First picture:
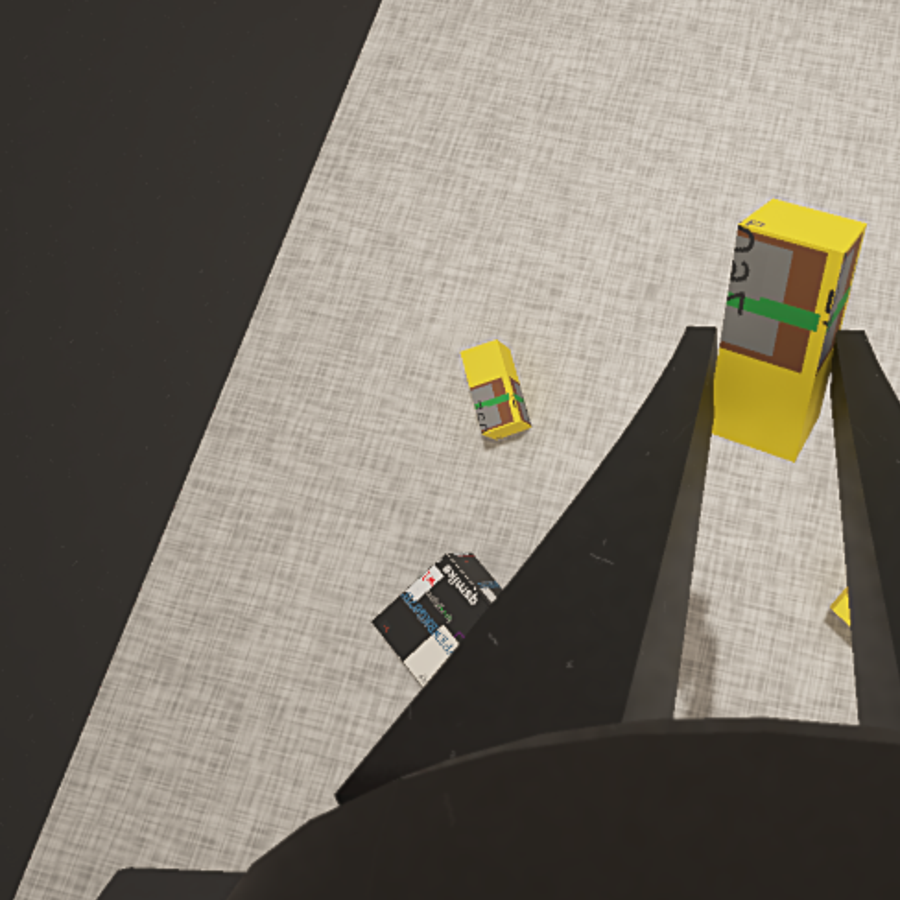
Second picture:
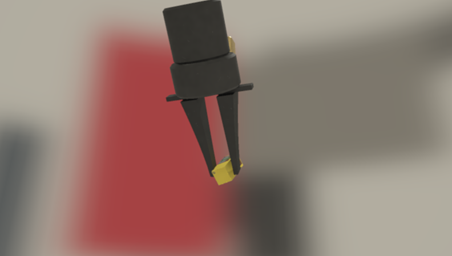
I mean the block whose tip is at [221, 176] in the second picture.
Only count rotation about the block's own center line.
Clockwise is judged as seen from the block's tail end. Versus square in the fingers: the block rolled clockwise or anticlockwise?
Clockwise

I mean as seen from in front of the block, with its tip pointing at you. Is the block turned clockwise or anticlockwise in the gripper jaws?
Anticlockwise
